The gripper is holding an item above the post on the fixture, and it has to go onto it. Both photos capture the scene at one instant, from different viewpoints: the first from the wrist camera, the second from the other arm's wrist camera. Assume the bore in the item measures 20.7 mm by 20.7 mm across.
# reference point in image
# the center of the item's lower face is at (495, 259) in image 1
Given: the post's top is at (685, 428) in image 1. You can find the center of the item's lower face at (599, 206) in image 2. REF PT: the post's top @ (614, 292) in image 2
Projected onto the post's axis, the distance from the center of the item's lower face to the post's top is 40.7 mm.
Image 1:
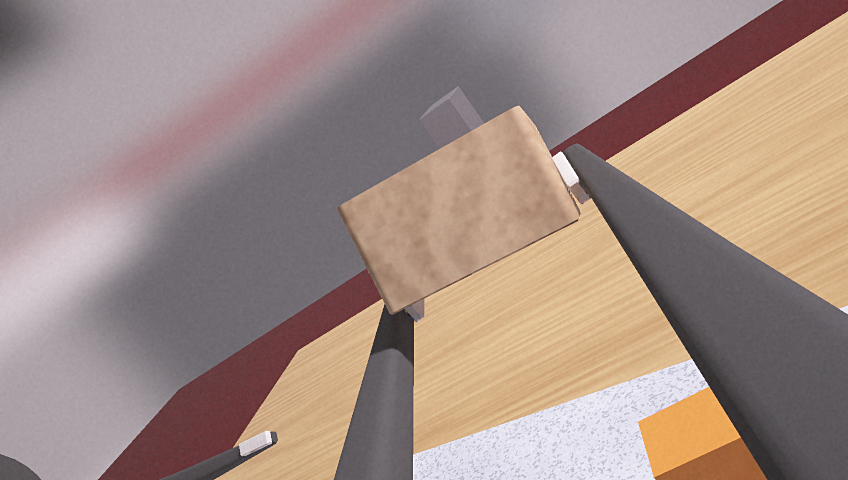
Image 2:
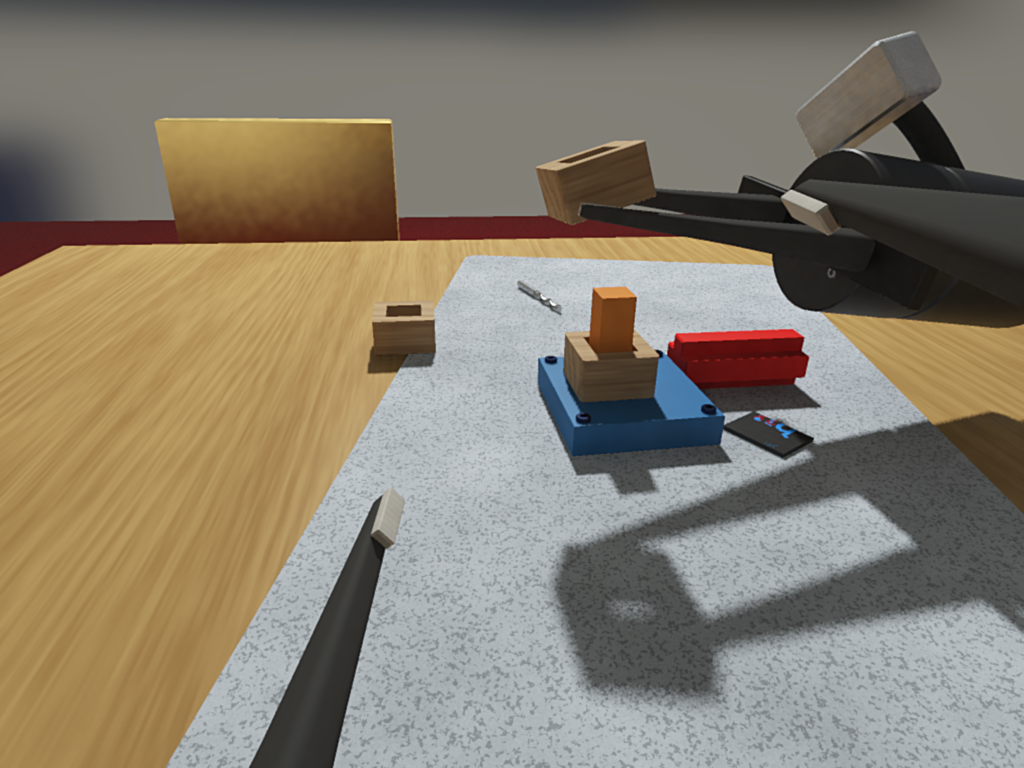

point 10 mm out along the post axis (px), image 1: (656, 386)
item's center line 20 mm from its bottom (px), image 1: (446, 166)
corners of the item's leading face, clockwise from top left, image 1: (388, 316), (435, 287), (582, 213), (579, 220)
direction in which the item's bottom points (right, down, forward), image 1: [0.46, 0.89, -0.05]
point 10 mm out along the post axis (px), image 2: (616, 270)
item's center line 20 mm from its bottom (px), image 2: (587, 156)
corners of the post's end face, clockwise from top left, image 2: (592, 287), (625, 286), (637, 296), (602, 298)
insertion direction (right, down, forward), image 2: [-0.01, 0.90, 0.43]
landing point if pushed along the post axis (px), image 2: (593, 302)
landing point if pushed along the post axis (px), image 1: (609, 416)
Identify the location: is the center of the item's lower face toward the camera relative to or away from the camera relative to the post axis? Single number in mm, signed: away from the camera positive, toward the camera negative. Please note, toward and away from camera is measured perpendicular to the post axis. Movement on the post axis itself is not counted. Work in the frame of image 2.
-16.9
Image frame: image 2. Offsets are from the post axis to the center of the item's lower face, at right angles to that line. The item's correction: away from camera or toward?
Away from the camera.
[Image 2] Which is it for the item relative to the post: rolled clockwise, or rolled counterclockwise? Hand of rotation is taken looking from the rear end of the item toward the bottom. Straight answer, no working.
counterclockwise
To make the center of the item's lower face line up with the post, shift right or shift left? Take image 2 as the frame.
right
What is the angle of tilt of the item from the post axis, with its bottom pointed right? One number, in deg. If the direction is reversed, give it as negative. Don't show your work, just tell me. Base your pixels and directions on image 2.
17
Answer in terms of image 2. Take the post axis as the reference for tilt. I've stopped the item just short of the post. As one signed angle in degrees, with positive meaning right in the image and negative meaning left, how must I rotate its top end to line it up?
17°
